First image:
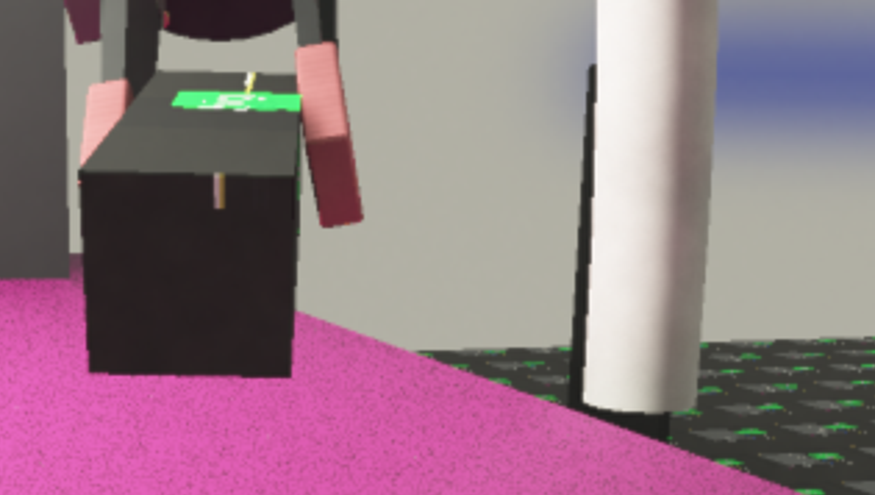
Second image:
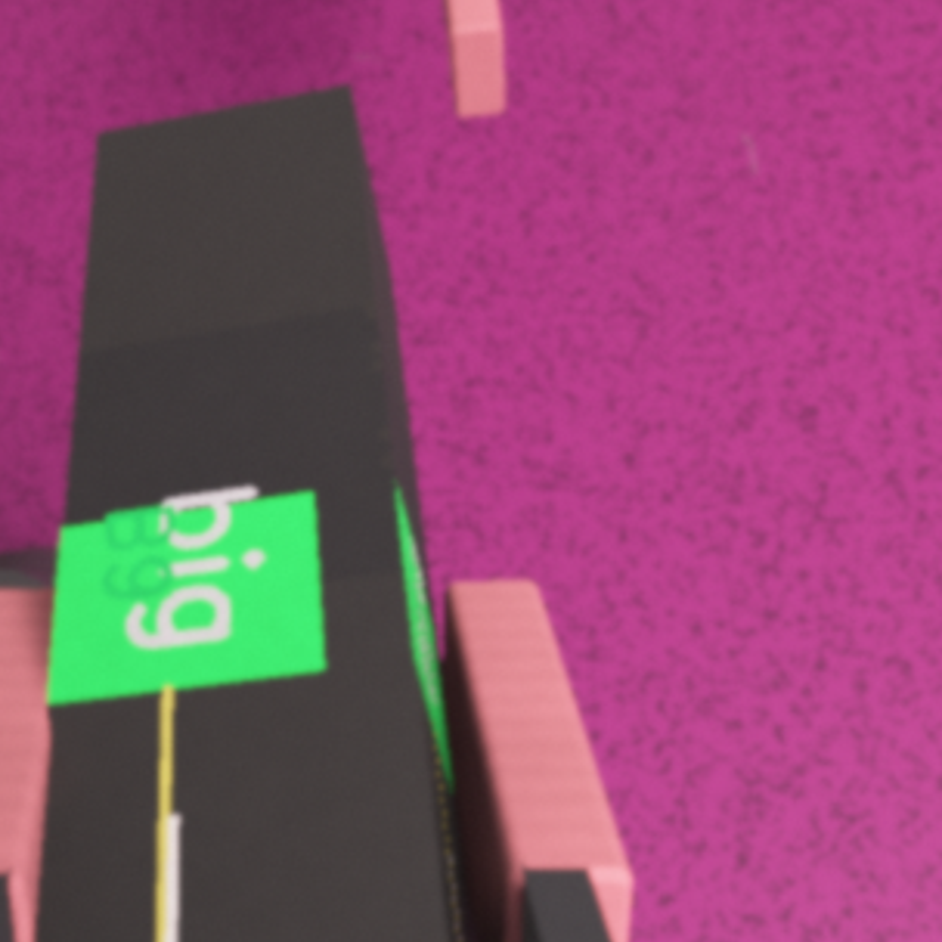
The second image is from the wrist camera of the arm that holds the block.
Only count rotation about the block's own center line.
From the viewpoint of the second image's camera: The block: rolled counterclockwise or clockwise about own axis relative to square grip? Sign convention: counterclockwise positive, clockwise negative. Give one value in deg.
11.3

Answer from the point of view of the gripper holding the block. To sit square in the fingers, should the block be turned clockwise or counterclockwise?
clockwise

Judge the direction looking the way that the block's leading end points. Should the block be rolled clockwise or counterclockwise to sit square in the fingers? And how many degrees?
11.3 degrees clockwise

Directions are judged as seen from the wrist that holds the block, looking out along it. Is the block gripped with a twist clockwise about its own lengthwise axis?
no
